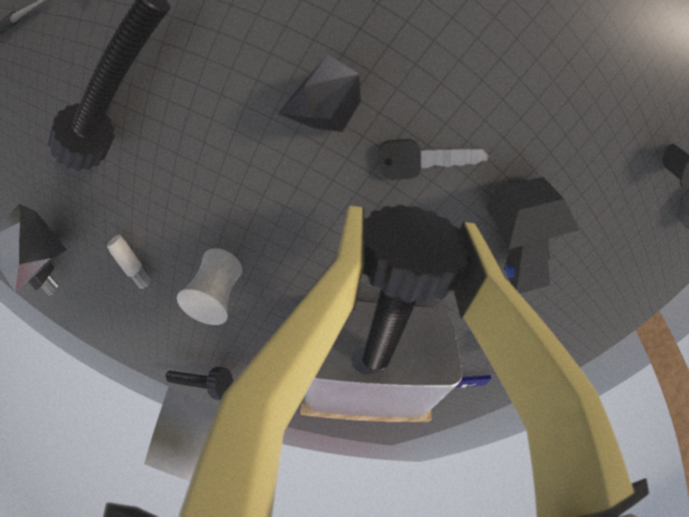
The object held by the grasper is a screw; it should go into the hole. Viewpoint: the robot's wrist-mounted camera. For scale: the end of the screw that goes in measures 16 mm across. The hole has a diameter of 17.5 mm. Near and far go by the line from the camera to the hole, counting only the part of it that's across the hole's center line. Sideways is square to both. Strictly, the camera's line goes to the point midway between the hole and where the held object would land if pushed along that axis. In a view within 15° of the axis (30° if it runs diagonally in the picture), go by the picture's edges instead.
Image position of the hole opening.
[366, 360]
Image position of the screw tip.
[375, 359]
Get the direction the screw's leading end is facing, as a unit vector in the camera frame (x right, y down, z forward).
[-0.08, 0.73, 0.68]
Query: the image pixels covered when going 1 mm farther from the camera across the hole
1.5
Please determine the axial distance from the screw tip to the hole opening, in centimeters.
0.06
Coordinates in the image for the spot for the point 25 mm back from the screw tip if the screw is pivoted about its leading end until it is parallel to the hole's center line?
[384, 336]
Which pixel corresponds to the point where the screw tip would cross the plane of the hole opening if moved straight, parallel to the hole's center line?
[375, 360]
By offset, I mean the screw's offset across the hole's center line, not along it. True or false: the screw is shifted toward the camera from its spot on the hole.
False
